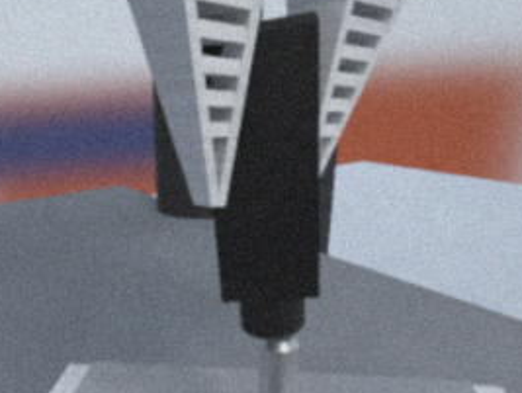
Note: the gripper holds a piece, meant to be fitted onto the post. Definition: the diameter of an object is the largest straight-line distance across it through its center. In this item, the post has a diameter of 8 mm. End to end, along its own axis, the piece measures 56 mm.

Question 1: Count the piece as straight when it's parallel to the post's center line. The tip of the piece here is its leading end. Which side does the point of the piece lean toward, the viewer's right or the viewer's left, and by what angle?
The viewer's right, 5°
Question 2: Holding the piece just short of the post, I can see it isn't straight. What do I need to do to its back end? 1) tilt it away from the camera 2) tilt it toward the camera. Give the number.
1
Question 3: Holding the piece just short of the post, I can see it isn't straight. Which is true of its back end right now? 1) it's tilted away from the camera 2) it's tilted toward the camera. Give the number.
2
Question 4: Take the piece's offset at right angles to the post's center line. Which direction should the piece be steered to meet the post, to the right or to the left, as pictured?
It should be steered to the right.
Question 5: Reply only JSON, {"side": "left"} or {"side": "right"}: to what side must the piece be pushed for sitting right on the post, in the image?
{"side": "right"}
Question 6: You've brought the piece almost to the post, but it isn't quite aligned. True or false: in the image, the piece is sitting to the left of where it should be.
True
